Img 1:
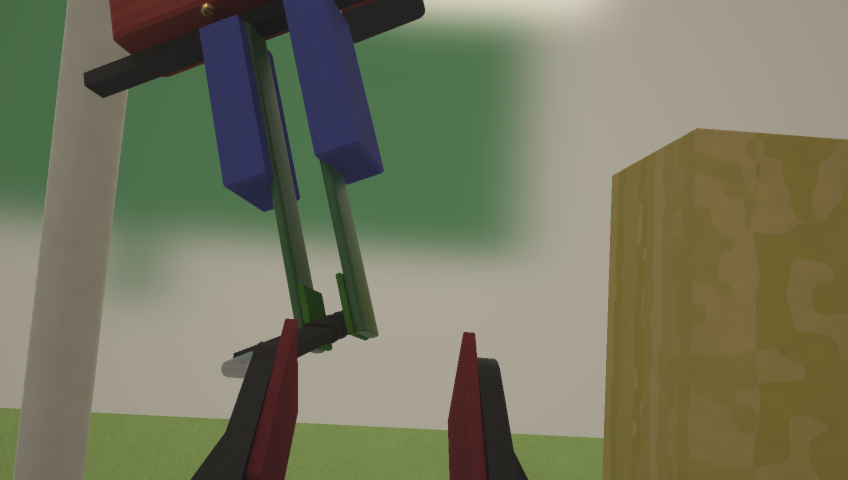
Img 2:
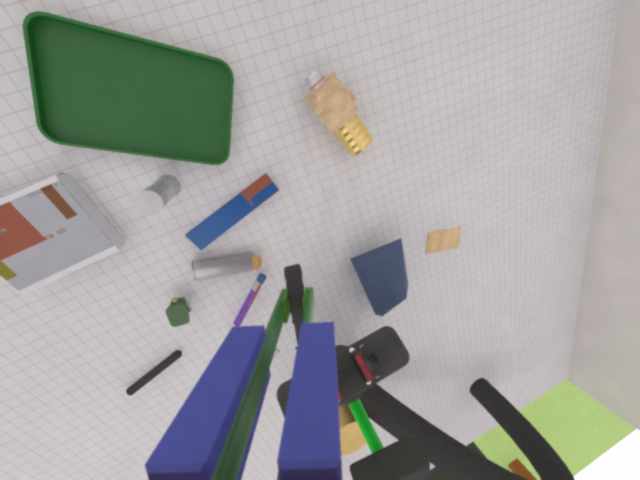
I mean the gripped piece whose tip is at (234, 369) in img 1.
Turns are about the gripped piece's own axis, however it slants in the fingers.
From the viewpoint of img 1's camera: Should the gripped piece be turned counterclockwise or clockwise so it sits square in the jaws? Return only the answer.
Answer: Counterclockwise

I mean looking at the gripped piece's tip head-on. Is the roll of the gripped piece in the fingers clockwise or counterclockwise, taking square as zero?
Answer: Clockwise

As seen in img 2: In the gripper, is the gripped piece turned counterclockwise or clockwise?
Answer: Counterclockwise

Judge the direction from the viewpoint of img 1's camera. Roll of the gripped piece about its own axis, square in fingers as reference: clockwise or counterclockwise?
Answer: Clockwise
